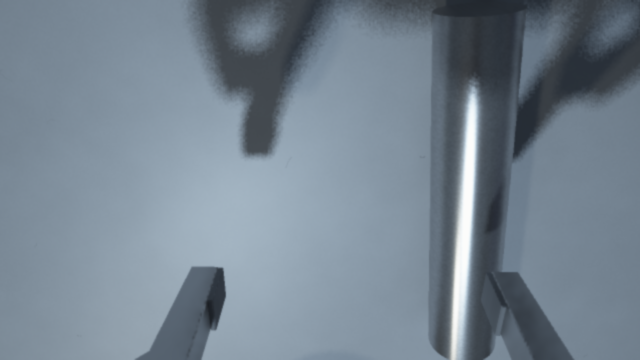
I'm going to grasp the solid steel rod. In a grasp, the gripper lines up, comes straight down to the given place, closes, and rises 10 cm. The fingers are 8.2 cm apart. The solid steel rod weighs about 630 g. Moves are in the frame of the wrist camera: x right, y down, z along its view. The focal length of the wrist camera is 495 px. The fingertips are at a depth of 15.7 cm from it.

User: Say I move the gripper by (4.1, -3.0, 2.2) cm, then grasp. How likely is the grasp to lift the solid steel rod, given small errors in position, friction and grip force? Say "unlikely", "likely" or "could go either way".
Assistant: could go either way

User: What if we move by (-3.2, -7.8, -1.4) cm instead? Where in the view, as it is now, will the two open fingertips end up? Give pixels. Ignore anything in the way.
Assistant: (104, 24) and (387, 27)

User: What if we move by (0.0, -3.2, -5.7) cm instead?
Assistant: (170, 180) and (577, 186)

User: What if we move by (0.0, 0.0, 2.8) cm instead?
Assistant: (239, 266) and (458, 270)

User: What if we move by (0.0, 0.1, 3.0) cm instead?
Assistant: (240, 268) and (457, 272)

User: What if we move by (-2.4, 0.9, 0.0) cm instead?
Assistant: (150, 310) and (407, 315)

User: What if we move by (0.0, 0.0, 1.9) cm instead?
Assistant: (235, 270) and (465, 274)

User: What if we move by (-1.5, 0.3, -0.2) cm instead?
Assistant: (174, 293) and (436, 298)
